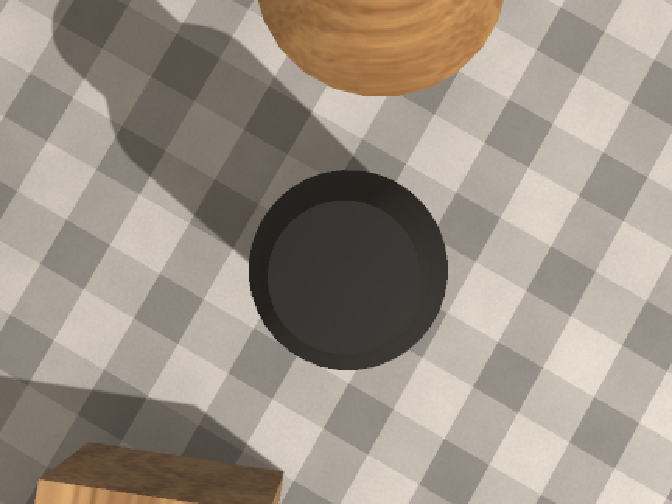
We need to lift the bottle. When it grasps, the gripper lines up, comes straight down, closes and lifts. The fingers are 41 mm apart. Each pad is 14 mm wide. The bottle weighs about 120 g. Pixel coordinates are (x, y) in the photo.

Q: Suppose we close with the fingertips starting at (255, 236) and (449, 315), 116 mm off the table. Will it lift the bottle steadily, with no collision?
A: Yes
